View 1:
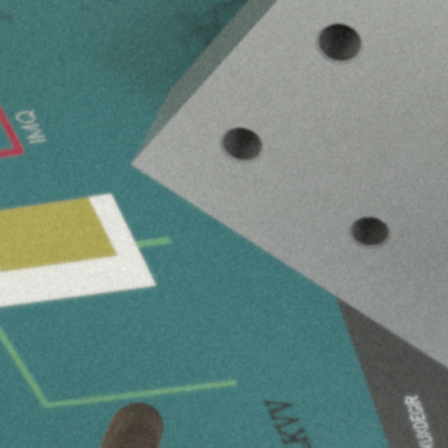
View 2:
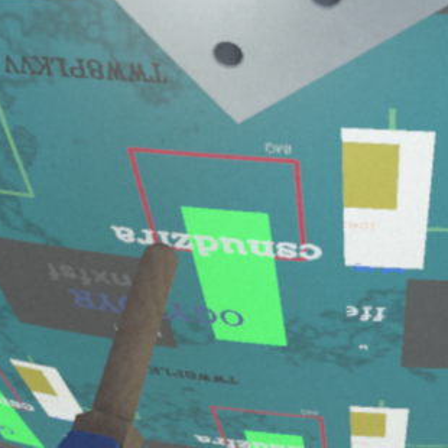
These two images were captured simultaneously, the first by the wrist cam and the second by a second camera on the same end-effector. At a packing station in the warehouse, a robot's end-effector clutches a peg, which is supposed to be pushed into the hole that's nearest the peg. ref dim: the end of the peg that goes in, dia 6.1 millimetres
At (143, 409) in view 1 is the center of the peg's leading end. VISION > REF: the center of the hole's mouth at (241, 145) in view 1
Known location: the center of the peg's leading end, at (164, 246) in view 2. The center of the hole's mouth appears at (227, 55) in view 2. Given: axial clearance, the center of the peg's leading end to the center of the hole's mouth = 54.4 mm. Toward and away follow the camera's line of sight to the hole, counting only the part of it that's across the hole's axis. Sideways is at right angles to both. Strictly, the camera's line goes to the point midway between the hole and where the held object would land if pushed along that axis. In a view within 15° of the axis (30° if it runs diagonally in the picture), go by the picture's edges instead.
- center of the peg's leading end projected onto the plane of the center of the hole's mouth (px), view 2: (230, 56)
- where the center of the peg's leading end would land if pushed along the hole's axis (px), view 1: (241, 148)
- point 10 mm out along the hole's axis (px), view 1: (228, 181)
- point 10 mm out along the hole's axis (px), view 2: (217, 82)
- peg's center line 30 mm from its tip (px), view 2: (115, 404)
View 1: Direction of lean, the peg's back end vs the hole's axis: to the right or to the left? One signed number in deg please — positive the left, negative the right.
0
